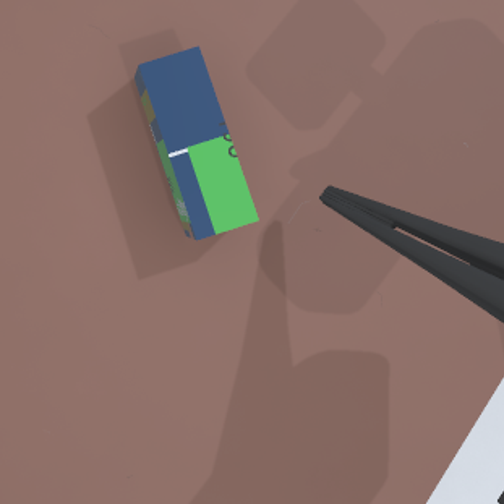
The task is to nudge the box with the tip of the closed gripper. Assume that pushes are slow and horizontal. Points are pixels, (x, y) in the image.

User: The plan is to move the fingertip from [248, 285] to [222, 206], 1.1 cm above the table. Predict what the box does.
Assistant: It slides along with almost no turn.
